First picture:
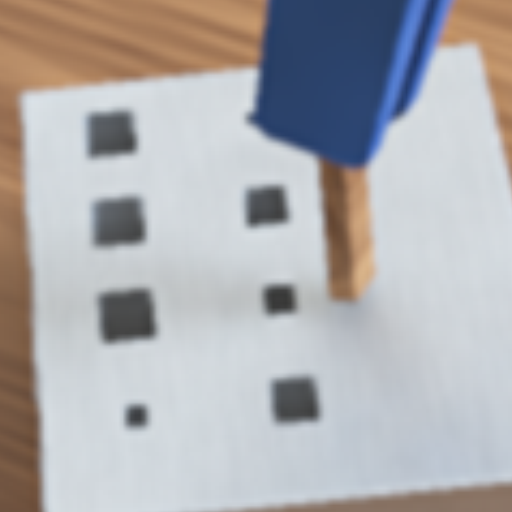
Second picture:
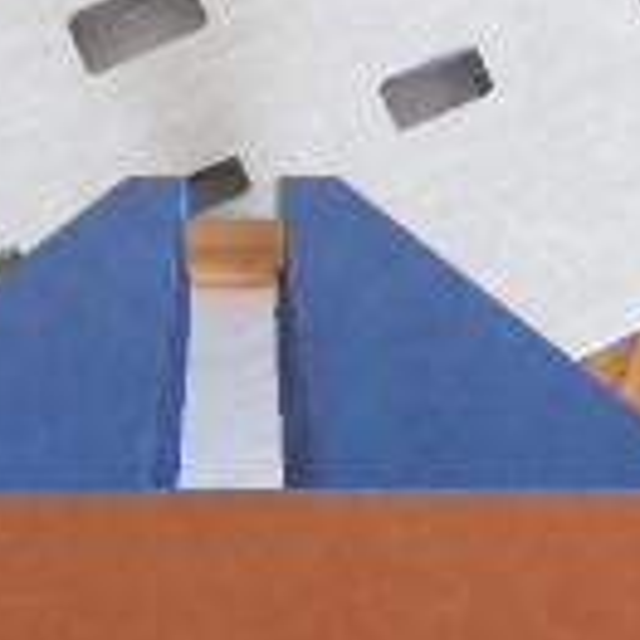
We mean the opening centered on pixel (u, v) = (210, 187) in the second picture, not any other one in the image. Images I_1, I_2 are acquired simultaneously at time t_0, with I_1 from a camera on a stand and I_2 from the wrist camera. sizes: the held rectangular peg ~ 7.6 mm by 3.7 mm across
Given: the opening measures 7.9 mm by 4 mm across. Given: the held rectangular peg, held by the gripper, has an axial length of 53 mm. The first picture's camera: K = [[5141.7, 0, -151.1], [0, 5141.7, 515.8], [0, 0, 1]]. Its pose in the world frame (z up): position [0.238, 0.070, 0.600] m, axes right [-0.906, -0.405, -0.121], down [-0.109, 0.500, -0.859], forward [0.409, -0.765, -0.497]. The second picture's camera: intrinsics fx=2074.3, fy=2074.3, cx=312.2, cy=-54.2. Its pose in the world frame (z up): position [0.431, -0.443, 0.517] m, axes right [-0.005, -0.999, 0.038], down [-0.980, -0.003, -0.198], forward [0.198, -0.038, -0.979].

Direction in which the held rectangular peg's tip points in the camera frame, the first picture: [0.12, 0.86, 0.50]
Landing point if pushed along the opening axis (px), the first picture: (353, 296)
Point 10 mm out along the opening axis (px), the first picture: (273, 226)
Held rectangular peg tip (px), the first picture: (352, 287)
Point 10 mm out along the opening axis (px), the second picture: (208, 179)
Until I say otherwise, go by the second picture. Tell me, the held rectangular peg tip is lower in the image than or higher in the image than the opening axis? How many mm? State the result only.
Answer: Lower, 8.6 mm
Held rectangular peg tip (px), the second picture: (232, 273)
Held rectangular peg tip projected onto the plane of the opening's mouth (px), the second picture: (232, 273)
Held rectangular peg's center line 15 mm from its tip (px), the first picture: (343, 176)
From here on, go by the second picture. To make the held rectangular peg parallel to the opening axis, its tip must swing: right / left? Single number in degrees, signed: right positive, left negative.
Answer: 0
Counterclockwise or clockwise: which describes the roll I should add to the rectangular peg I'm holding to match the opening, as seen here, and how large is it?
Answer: Counterclockwise, 24°.
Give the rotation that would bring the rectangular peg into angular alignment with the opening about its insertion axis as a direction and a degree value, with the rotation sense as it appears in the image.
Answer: anticlockwise 24 deg
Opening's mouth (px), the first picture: (279, 299)
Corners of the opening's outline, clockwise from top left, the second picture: (165, 185), (237, 153), (254, 189), (181, 222)
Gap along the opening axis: 1.3 mm
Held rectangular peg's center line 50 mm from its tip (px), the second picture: (232, 244)
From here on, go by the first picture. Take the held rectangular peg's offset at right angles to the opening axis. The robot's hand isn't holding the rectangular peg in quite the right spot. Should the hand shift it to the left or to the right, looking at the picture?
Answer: It should shift it to the left.
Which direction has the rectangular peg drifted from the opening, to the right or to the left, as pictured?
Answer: It has drifted to the right.
